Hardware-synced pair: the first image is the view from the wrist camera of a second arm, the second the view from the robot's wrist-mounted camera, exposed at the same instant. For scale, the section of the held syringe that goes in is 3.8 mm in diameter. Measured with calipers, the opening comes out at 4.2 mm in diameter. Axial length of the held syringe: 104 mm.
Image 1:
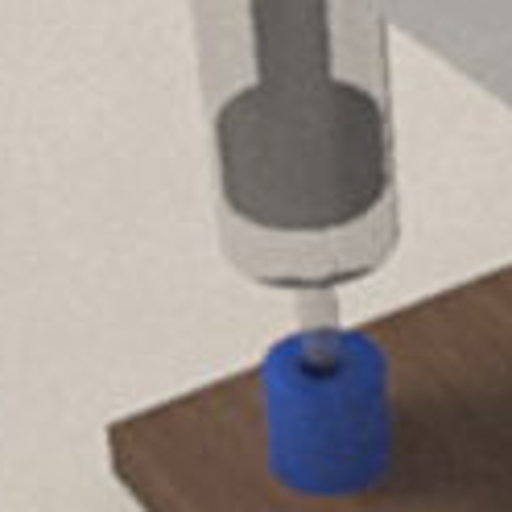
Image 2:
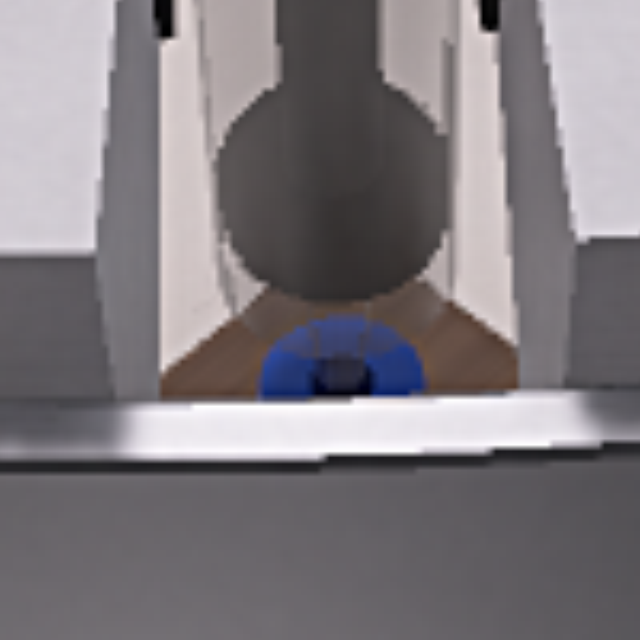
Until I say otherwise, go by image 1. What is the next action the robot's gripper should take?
It's lined up and straight, so slide it straight in.

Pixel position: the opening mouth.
(322, 365)

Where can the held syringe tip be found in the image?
(320, 352)

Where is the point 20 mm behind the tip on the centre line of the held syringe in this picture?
(302, 156)

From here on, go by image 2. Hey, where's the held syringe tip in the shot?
(340, 369)

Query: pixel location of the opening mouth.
(342, 381)

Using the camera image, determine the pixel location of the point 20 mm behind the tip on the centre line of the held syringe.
(334, 191)

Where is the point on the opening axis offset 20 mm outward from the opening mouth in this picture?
(337, 211)

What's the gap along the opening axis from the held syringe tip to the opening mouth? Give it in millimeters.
1.4 mm

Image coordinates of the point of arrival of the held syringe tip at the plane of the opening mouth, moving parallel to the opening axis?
(341, 380)

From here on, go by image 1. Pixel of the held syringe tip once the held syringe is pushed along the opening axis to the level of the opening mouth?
(321, 365)
